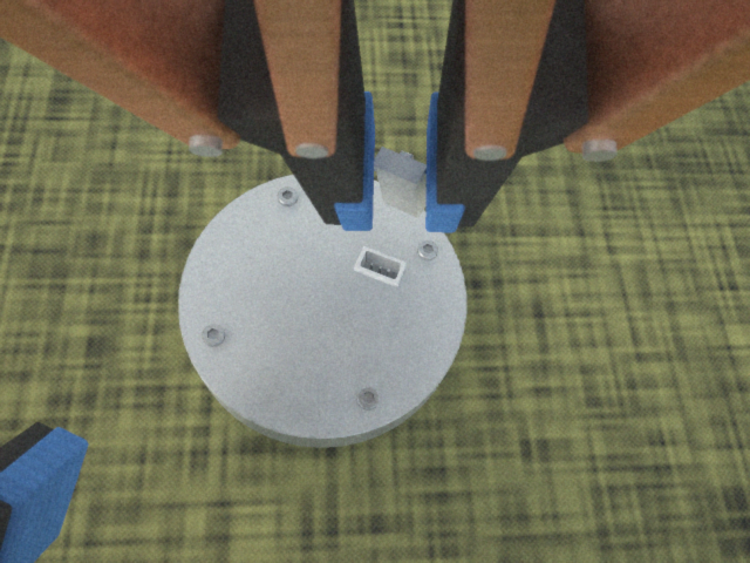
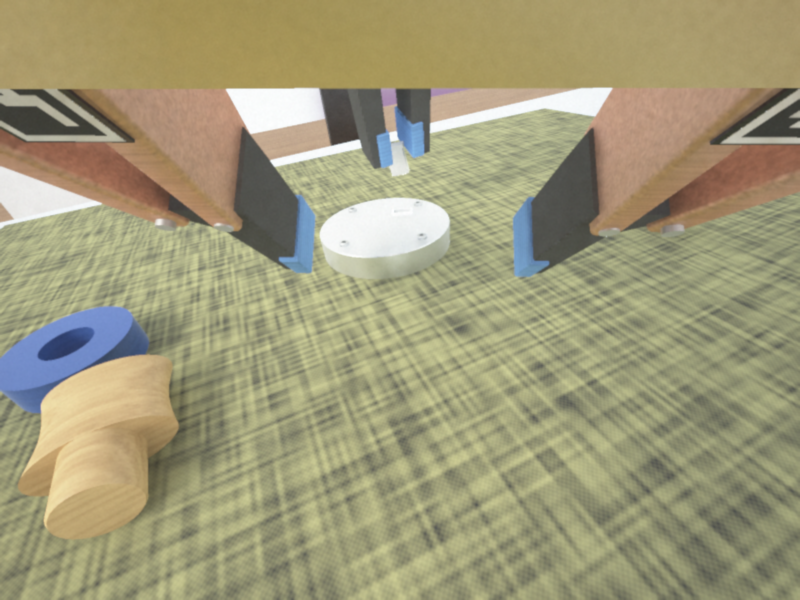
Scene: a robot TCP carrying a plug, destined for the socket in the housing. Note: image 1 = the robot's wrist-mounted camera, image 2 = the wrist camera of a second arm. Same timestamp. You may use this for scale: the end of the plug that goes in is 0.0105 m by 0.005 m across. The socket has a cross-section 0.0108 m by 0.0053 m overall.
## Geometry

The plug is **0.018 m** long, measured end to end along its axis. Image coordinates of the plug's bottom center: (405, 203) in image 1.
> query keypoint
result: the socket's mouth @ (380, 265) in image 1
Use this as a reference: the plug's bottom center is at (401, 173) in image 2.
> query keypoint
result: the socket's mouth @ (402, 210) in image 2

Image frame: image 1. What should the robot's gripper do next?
Tilt the plug's top 10.8 degrees to the right and 3.6 degrees away from the viewer, pivoting on its bottom. Twist it 8.3 degrees anticlockwise, as seen from its top. Shift the plug 3.0 mm to the left and 8.8 mm toward the viewer. Then slide it straight in.

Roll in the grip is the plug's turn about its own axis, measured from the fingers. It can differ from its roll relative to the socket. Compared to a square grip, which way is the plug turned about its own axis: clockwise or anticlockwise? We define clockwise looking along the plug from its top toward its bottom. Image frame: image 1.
clockwise
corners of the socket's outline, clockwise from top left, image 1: (366, 250), (402, 264), (395, 280), (359, 265)
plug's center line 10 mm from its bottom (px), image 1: (401, 182)
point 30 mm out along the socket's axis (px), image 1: (391, 210)
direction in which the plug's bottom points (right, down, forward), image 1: [0.12, 0.38, 0.92]
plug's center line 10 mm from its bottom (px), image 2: (396, 157)
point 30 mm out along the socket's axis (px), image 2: (397, 162)
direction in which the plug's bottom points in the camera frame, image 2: [0.27, 0.70, 0.66]
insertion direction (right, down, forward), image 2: [0.10, 0.79, 0.61]
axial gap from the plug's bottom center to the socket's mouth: 20.5 mm
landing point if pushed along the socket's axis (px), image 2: (404, 204)
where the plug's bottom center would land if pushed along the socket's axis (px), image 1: (396, 240)

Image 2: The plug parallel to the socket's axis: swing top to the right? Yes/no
yes

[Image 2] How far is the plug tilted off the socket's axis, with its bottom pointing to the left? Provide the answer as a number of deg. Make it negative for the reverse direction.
-10.1
